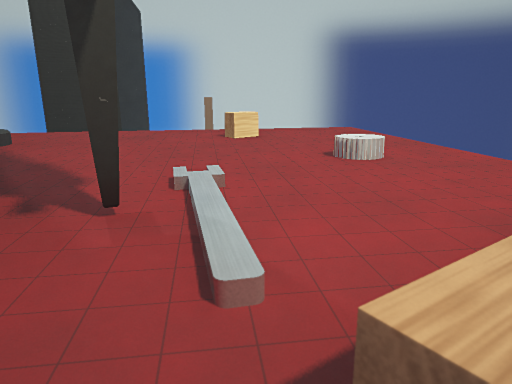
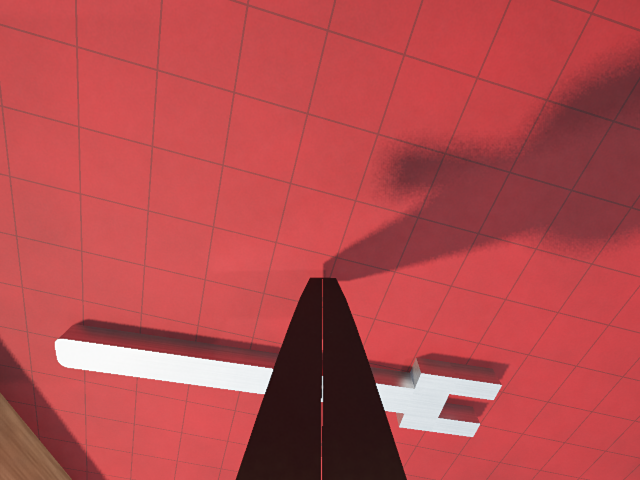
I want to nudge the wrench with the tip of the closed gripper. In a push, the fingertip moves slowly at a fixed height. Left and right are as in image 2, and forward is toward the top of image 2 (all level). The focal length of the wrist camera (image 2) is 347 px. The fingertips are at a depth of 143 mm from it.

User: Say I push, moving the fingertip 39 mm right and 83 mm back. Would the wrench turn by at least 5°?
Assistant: Yes
